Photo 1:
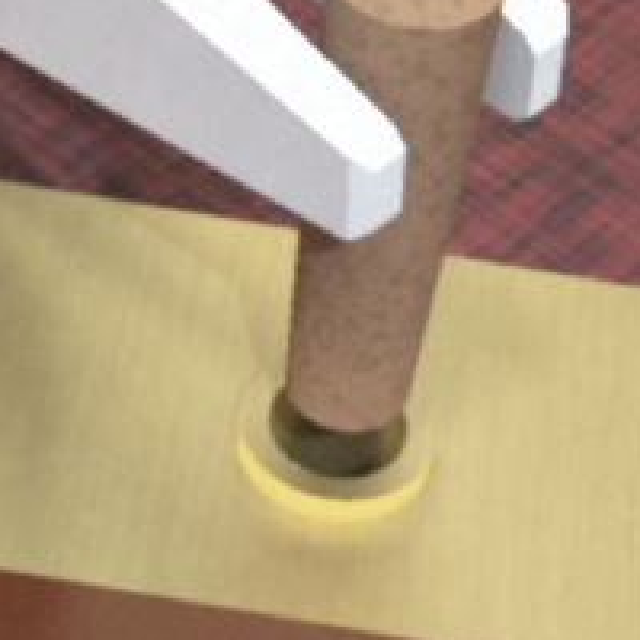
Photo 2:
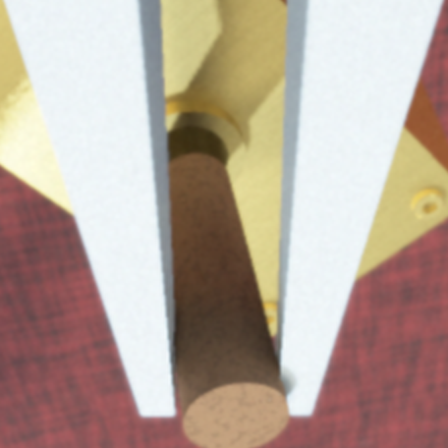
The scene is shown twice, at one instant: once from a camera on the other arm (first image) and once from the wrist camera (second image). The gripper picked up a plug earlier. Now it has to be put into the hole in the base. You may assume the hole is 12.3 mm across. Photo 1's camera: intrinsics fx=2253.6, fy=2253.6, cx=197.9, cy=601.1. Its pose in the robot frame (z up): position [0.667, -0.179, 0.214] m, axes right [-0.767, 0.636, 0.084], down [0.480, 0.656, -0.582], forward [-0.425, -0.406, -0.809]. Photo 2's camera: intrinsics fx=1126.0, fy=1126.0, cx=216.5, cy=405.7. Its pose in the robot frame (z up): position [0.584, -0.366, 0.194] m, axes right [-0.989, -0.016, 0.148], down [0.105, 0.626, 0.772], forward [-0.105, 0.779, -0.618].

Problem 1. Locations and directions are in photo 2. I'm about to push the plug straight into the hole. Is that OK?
Yes. It's lined up and straight, so push it straight in.

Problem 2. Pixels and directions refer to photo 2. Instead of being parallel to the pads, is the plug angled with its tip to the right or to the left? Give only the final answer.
Left
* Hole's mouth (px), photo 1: (338, 423)
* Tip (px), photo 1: (347, 383)
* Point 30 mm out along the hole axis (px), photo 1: (391, 168)
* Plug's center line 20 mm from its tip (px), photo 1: (376, 211)
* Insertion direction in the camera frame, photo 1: [-0.08, 0.58, 0.81]
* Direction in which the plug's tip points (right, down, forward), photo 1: [-0.06, 0.59, 0.81]
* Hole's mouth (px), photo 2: (187, 161)
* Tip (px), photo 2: (192, 184)
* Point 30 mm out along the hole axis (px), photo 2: (218, 310)
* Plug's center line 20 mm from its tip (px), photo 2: (211, 282)
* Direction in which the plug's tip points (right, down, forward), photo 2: [-0.13, -0.76, 0.63]
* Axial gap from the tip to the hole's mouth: 5.2 mm
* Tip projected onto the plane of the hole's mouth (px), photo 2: (187, 160)
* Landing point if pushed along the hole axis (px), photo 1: (339, 422)
